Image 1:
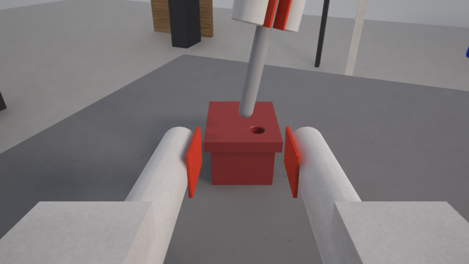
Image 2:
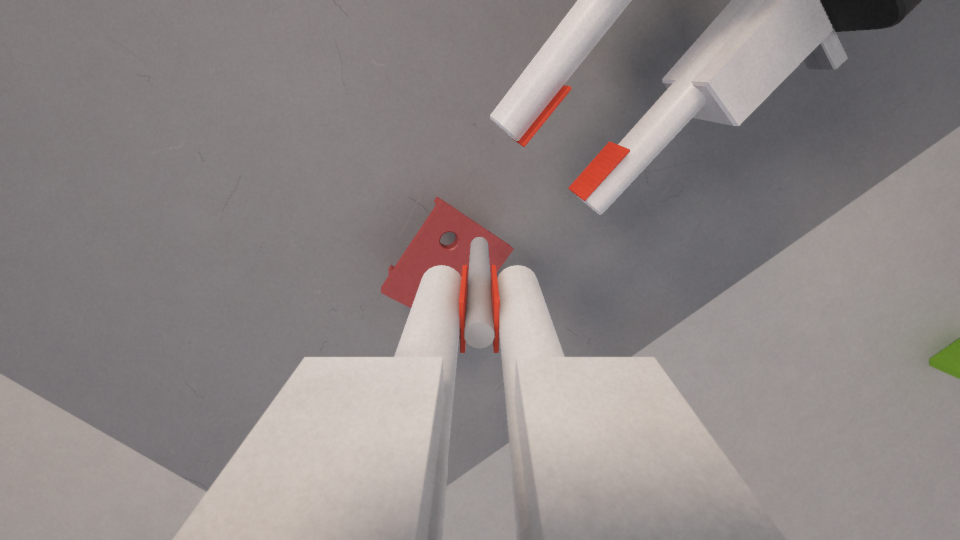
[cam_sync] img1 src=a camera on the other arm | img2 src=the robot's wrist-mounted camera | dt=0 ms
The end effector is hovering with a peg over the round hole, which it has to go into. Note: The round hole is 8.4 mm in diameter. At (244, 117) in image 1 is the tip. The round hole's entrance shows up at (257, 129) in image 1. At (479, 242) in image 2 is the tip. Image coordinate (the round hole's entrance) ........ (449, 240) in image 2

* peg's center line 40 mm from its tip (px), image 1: (261, 41)
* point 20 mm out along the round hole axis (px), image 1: (258, 98)
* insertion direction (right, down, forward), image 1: [-0.02, 0.87, 0.50]
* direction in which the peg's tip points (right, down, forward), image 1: [-0.21, 0.92, 0.34]
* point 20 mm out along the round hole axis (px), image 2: (457, 254)
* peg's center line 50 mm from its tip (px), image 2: (479, 291)
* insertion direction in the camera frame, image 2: [-0.24, -0.35, 0.90]
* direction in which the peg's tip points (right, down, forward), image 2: [0.00, -0.37, 0.93]
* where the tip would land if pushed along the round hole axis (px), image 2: (473, 235)
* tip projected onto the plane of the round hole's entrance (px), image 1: (243, 137)
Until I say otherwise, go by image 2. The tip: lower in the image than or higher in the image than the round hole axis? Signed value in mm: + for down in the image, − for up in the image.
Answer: -2.1
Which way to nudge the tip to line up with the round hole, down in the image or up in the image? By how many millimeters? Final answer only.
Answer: down, 2.1 mm
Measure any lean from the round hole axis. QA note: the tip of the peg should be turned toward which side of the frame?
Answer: Left
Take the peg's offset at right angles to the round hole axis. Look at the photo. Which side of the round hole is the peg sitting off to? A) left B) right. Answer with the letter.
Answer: B
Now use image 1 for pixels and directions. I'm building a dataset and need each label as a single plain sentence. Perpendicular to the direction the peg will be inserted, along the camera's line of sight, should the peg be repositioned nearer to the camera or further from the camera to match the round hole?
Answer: It should be repositioned further from the camera.
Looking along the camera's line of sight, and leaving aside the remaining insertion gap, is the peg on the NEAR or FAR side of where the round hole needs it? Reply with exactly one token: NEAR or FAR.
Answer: NEAR
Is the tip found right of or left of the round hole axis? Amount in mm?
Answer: left, 7.4 mm
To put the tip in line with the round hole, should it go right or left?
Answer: right
